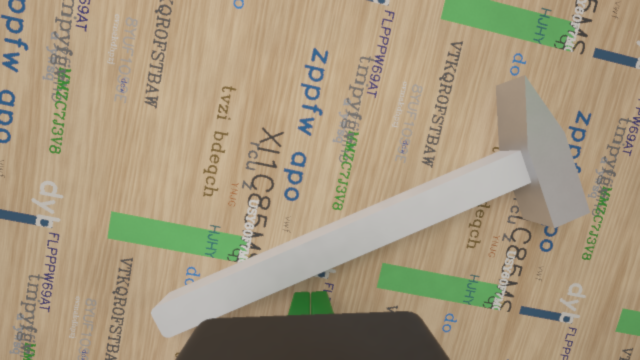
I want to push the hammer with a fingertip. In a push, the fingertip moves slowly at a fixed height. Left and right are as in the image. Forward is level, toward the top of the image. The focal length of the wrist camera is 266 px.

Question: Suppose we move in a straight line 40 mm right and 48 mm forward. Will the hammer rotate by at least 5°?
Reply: Yes.
